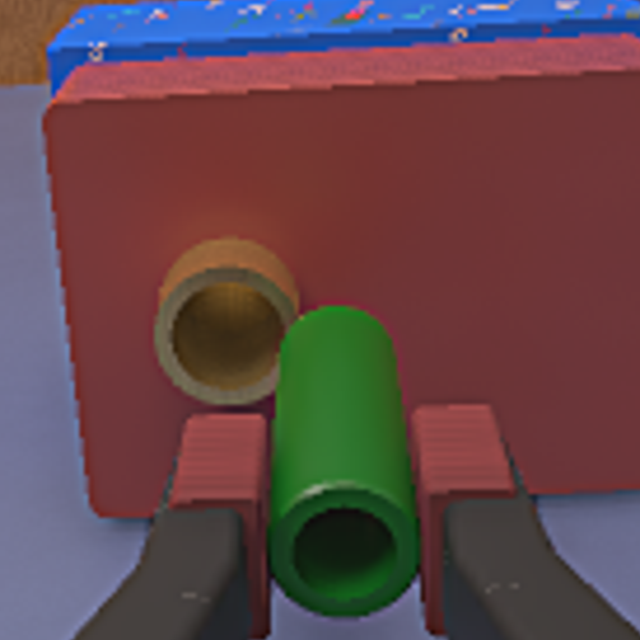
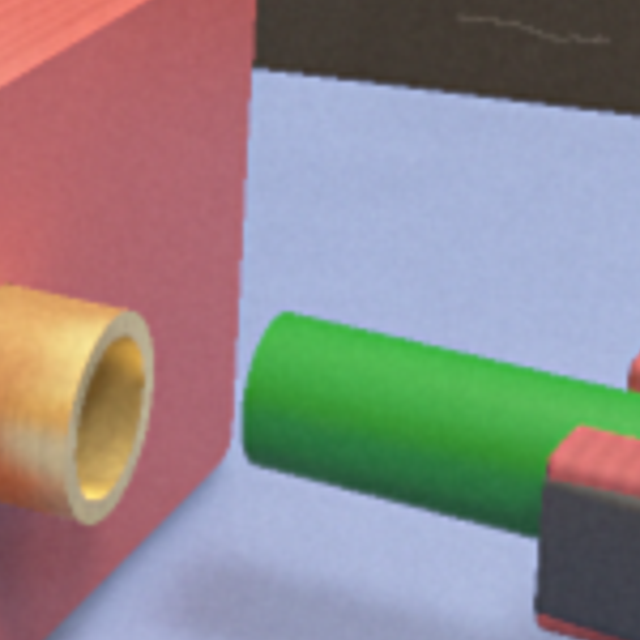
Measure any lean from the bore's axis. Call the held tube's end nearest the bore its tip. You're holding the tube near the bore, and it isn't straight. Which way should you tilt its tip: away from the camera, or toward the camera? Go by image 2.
toward

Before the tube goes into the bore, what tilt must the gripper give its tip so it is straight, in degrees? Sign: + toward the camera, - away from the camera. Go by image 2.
+2°

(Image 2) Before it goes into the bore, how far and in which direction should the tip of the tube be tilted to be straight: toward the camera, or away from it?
2° toward the camera

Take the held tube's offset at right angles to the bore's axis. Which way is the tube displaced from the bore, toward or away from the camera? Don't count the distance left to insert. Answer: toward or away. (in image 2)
away

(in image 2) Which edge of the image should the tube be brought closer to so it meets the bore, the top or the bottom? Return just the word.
bottom

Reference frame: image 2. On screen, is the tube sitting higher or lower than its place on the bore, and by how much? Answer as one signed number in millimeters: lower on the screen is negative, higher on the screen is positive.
+6 mm

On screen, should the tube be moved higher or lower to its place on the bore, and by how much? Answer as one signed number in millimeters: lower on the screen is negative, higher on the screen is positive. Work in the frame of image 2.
-6 mm
